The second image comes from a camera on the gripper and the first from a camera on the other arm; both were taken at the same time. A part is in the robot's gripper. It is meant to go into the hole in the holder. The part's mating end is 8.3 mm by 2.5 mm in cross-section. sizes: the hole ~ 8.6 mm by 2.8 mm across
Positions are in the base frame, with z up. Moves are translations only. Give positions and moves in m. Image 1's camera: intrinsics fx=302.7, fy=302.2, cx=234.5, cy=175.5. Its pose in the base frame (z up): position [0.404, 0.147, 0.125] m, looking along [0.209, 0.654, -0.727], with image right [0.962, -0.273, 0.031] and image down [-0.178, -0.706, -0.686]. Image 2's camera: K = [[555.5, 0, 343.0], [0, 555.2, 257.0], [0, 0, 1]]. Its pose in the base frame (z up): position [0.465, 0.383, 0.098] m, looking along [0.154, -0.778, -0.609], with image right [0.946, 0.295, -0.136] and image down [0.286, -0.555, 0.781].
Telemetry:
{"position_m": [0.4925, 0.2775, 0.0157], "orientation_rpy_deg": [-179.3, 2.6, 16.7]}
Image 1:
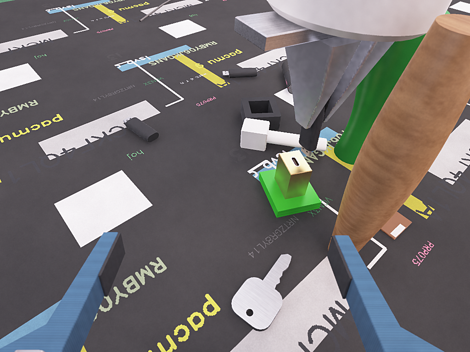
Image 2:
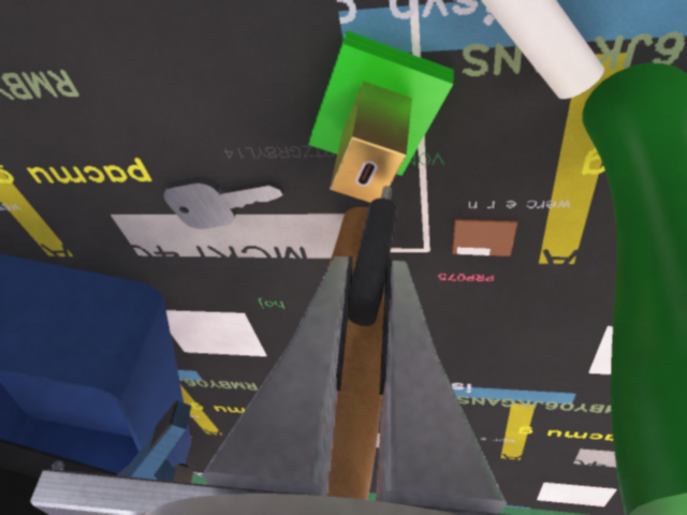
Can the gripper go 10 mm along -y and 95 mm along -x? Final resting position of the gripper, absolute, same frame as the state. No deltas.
[0.3975, 0.2675, 0.0157]
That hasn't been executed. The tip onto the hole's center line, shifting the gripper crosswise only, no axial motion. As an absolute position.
[0.4860, 0.2772, 0.0157]
